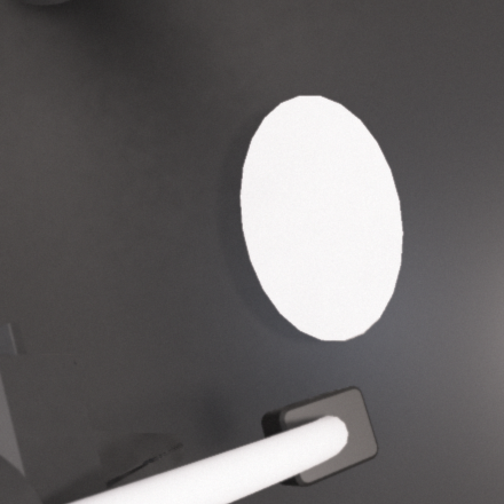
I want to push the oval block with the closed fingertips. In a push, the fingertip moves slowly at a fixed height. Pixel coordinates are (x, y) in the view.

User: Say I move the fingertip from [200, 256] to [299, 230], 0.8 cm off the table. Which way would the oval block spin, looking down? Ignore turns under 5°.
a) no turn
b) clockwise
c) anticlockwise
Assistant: a
